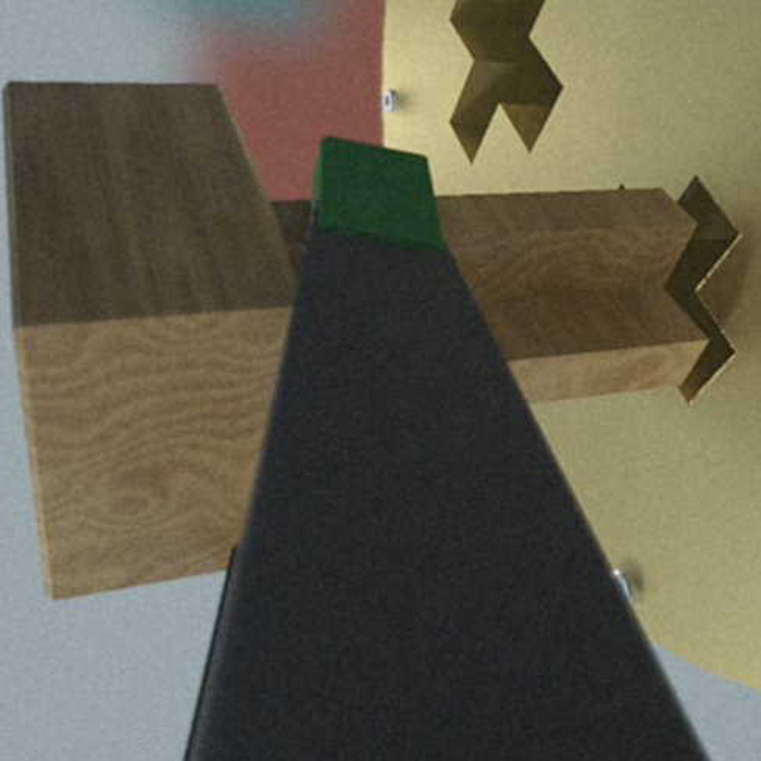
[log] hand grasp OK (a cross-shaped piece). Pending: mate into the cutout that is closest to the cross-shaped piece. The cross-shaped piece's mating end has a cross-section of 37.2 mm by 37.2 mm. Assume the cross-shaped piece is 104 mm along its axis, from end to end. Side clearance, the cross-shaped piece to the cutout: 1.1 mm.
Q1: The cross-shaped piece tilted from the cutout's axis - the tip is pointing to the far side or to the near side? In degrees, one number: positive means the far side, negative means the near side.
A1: -1
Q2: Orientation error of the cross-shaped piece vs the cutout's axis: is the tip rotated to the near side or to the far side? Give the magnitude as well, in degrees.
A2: 1° to the near side
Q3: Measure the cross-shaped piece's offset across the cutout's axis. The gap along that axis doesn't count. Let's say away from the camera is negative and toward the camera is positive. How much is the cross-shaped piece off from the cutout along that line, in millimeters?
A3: -0.8 mm
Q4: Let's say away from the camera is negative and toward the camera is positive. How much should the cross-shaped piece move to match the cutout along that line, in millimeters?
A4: +0.8 mm
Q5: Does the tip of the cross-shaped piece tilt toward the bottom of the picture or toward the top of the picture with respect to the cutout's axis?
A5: up
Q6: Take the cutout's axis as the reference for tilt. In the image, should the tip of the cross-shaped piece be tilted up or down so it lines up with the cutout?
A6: down
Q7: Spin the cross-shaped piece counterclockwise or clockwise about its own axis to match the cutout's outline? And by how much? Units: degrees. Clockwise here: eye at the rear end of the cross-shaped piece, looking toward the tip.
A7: 8° clockwise
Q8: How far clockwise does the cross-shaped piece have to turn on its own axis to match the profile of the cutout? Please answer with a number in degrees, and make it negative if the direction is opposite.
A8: 8
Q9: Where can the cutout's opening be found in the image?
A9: (653, 289)
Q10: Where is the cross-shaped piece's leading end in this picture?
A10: (634, 291)
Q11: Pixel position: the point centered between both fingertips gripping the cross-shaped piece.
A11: (334, 289)
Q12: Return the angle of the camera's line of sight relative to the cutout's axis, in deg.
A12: 49
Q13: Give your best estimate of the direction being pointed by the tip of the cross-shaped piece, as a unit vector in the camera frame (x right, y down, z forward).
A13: [0.94, -0.08, 0.32]
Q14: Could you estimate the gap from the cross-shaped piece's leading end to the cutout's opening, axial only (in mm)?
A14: 3.5
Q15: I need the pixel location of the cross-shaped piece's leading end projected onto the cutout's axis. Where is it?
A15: (637, 289)
